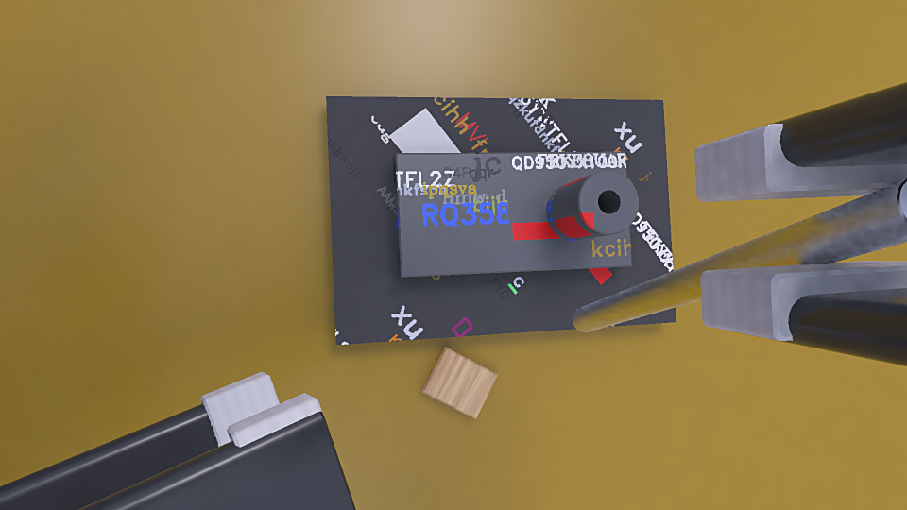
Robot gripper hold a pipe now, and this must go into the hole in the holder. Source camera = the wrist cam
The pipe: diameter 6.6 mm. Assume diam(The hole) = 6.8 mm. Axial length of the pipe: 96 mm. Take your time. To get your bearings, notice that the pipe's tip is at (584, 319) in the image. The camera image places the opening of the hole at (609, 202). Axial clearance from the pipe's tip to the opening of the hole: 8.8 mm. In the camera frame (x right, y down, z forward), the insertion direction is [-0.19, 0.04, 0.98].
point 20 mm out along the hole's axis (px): (645, 191)
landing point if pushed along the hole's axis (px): (571, 317)
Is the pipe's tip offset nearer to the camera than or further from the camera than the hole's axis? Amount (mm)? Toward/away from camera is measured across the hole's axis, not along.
nearer, 14.1 mm
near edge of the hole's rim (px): (597, 202)
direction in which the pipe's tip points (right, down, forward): [-0.18, 0.23, 0.96]
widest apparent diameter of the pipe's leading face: 26 px
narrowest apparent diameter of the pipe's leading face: 23 px
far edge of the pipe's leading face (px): (596, 318)
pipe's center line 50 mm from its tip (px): (690, 284)
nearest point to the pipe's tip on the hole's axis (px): (624, 197)
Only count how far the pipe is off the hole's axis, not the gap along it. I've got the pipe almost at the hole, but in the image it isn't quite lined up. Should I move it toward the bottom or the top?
top
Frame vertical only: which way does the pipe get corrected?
Toward the top
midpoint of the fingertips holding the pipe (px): (785, 232)
